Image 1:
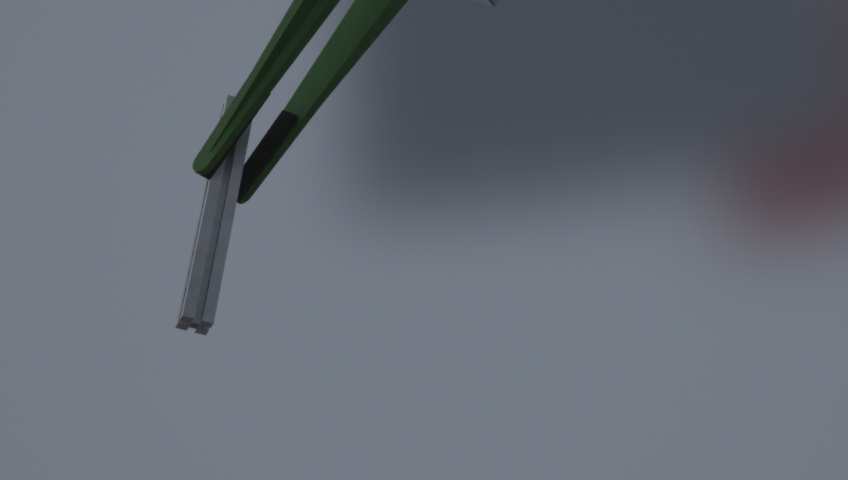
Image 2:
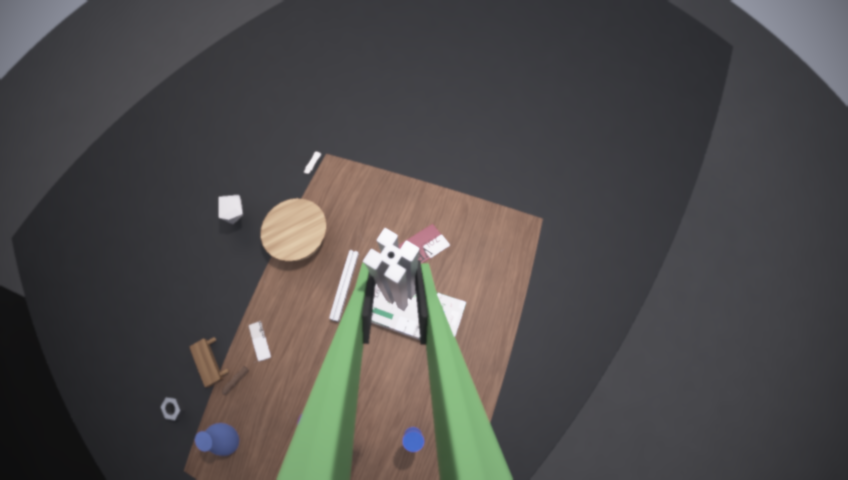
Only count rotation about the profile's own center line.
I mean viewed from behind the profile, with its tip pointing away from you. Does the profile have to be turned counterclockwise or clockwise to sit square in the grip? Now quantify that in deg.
counterclockwise, 31°
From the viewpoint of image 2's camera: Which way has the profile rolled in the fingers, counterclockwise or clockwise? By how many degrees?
clockwise, 31°
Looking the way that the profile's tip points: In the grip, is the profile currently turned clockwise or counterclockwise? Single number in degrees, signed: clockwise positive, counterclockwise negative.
31
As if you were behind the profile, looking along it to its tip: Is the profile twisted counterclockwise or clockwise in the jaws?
clockwise
